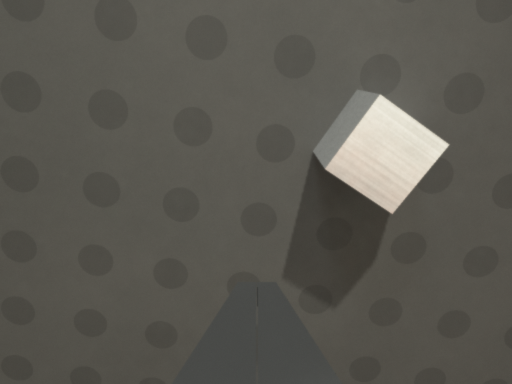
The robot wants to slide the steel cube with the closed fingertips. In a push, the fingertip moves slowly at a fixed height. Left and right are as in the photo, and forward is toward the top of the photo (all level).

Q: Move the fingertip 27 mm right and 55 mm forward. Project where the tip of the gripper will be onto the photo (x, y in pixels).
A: (349, 126)

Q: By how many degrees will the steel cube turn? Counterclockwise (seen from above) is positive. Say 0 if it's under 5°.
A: -53

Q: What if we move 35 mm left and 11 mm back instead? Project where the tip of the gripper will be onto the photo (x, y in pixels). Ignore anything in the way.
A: (156, 317)

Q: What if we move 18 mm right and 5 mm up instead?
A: (312, 298)

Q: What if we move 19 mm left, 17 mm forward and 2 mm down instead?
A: (200, 242)

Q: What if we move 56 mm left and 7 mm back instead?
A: (91, 309)
